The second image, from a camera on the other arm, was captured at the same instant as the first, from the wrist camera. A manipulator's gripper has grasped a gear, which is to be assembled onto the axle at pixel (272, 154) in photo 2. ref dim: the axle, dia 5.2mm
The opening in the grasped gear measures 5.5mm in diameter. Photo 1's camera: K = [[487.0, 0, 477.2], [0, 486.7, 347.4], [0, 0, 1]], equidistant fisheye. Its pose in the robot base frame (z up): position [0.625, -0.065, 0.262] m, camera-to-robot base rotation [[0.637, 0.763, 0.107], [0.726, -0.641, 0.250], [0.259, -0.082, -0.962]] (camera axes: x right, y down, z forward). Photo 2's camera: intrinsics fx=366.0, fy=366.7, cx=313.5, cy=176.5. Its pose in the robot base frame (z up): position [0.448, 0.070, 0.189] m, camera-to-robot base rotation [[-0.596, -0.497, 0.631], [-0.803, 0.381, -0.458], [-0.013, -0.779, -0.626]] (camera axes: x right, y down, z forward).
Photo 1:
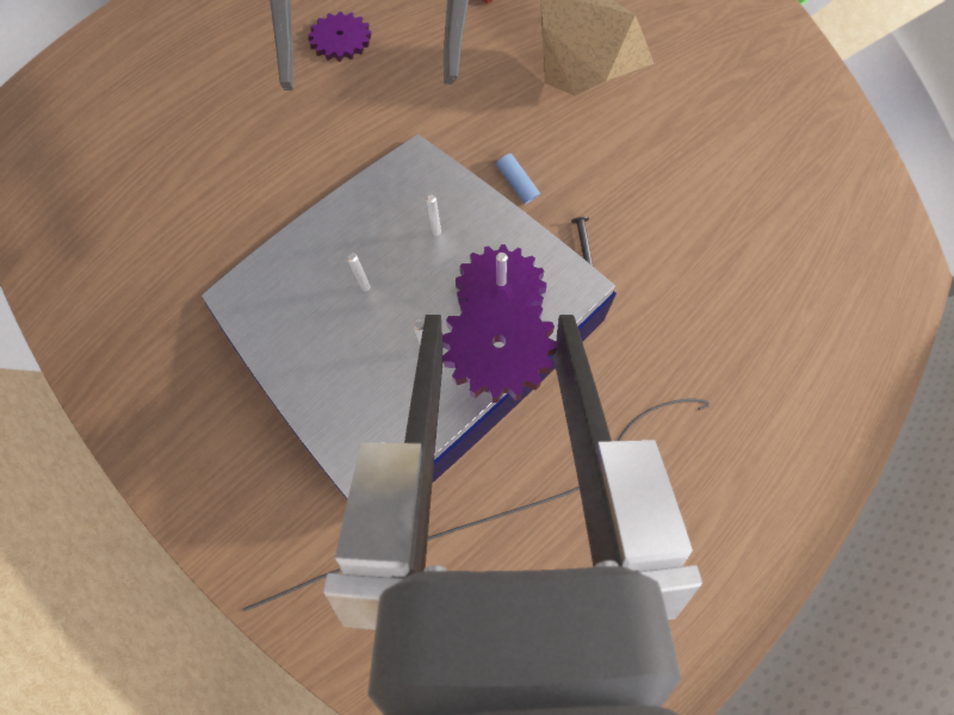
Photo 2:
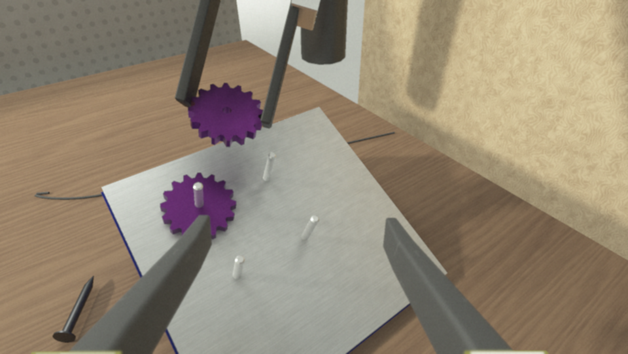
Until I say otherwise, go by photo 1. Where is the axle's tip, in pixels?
[418, 324]
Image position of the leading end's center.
[498, 347]
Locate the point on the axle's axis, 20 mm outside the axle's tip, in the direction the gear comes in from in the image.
[412, 303]
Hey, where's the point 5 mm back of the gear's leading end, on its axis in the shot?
[498, 343]
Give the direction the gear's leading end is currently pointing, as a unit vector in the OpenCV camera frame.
[0.03, 0.39, 0.92]
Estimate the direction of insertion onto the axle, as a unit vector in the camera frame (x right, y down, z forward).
[0.03, 0.39, 0.92]
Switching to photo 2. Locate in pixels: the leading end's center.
[226, 117]
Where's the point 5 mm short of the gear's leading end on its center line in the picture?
[226, 112]
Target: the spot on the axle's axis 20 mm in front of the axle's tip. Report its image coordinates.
[277, 136]
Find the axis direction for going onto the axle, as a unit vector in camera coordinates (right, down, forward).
[-0.23, 0.50, 0.83]
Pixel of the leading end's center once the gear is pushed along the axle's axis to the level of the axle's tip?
[226, 123]
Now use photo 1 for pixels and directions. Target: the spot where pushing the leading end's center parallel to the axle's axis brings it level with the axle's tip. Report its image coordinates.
[498, 354]
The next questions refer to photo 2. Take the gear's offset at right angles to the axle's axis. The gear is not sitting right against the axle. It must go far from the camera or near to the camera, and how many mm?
Near to the camera, by 19.1 mm.
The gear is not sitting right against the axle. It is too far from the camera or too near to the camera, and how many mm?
Too far from the camera, by 19.1 mm.
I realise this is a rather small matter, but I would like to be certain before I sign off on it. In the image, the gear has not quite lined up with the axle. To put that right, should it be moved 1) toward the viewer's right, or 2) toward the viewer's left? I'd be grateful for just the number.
1
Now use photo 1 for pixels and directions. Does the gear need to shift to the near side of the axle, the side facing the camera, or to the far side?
far
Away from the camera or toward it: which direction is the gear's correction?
Away from the camera.
